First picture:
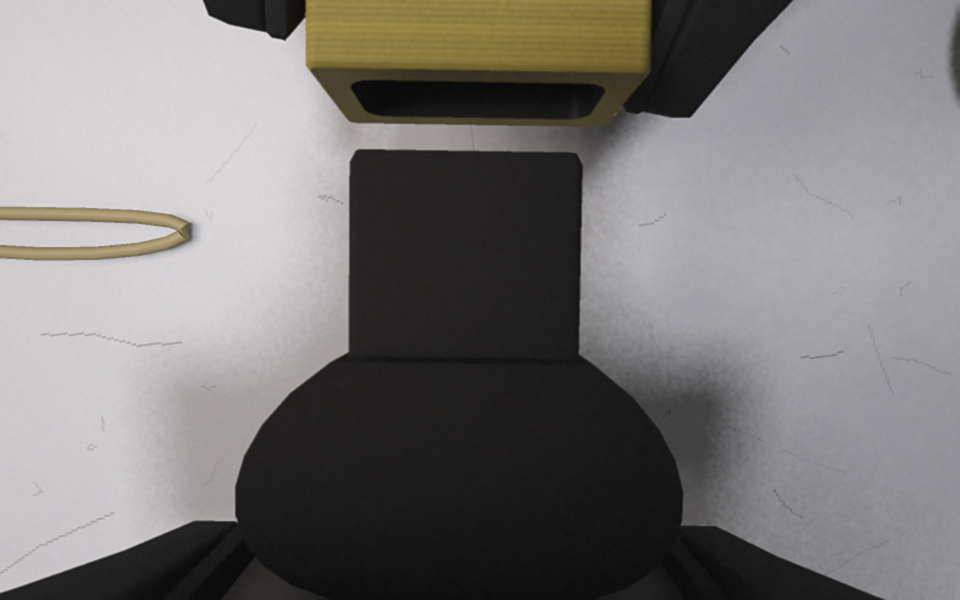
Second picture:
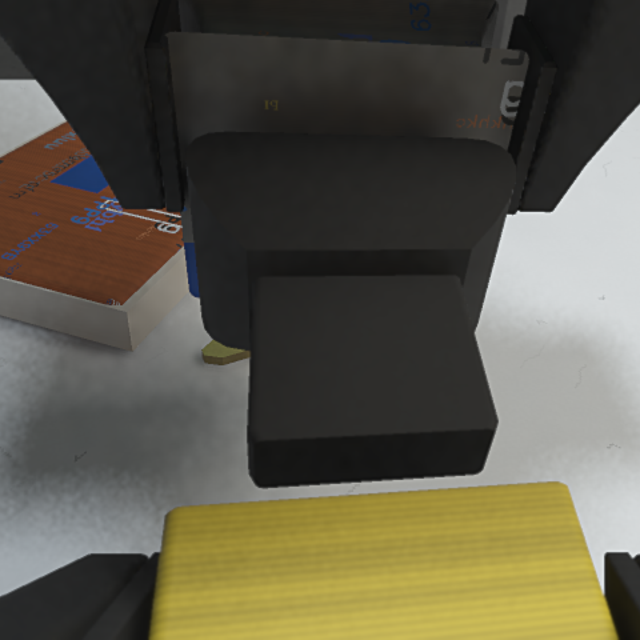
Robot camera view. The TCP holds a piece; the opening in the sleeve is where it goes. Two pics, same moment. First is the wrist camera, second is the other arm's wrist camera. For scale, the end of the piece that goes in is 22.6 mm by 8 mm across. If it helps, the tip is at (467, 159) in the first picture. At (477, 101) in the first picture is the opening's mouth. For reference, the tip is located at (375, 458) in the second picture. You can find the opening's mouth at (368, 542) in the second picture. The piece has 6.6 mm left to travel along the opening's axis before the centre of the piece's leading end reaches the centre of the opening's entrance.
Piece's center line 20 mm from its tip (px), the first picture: (464, 354)
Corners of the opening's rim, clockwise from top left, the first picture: (344, 79), (610, 83), (587, 119), (368, 116)
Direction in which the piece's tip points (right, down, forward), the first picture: [0.01, -1.00, -0.04]
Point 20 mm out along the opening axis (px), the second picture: (351, 358)
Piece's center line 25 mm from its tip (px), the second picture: (353, 269)
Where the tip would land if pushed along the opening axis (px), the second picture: (383, 529)
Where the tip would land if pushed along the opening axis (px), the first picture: (467, 94)

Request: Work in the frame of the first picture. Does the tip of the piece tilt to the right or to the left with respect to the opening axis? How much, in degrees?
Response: 0°

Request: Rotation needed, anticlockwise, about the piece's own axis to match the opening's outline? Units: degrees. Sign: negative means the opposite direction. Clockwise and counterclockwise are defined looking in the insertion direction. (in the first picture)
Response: 0

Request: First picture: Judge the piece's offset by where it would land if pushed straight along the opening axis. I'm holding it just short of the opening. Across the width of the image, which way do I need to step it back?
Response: To the right.

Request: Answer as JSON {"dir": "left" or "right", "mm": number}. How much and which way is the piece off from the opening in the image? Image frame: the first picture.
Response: {"dir": "left", "mm": 1.0}

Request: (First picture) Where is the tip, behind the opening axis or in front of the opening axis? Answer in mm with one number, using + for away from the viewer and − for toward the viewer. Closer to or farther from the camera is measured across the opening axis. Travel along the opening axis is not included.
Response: -2.1

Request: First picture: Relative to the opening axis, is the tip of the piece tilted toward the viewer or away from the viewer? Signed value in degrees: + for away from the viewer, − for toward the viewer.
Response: -1

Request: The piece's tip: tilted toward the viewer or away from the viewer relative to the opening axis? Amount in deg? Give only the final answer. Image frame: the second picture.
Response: 1° toward

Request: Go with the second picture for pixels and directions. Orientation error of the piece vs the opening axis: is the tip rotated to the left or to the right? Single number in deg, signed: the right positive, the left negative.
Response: 0
